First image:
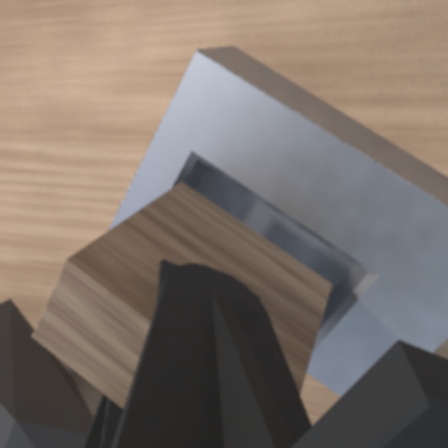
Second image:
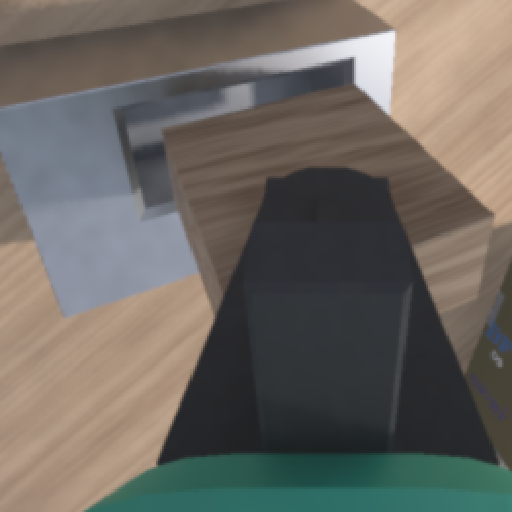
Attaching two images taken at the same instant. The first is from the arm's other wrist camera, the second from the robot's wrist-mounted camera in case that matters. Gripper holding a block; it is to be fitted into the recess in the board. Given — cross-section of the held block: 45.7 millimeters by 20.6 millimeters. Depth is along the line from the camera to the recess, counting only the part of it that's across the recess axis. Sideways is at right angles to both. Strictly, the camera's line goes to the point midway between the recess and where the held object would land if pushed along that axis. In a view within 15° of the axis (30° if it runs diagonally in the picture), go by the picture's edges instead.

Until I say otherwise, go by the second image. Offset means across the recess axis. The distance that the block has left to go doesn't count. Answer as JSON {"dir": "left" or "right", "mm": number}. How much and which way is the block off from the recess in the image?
{"dir": "right", "mm": 3.1}

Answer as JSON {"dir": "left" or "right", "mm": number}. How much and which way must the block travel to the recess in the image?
{"dir": "left", "mm": 3.1}

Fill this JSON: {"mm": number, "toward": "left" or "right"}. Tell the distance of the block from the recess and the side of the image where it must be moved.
{"mm": 3.1, "toward": "left"}
